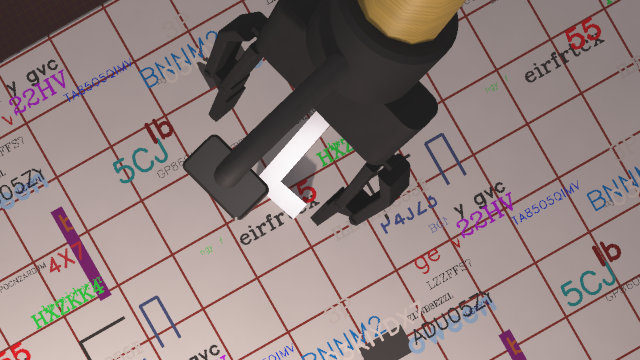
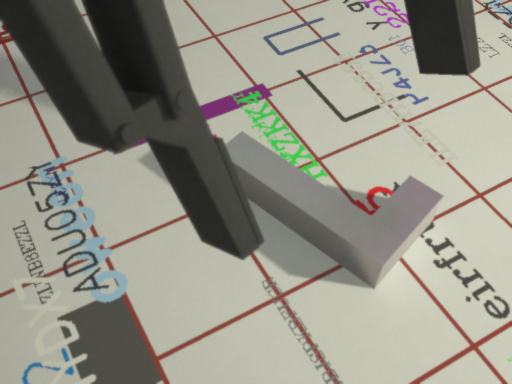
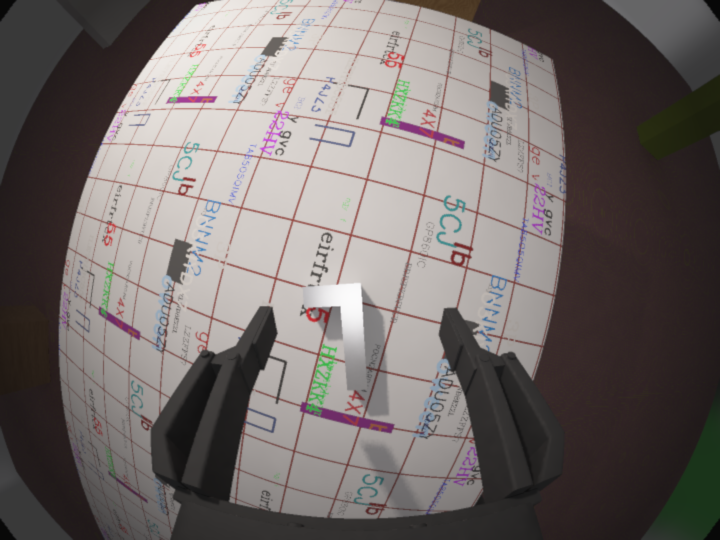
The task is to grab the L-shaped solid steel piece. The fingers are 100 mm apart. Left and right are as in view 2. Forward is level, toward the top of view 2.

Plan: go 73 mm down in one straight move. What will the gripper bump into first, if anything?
The table
